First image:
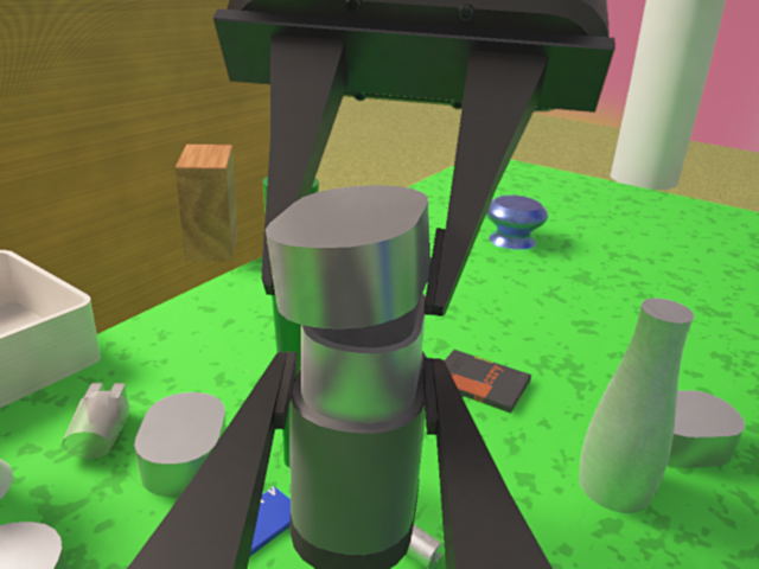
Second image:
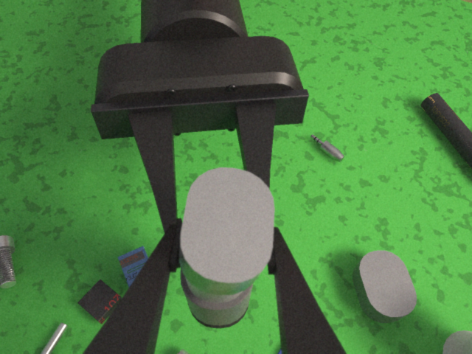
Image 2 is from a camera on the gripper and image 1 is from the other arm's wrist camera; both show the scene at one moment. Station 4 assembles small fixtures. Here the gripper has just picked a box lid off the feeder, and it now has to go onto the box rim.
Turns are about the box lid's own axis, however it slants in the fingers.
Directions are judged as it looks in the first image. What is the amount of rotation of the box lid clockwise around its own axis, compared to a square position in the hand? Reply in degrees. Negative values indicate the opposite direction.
4
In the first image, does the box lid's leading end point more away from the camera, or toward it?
Away
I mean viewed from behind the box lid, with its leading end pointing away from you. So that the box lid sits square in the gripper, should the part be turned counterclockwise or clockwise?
Counterclockwise
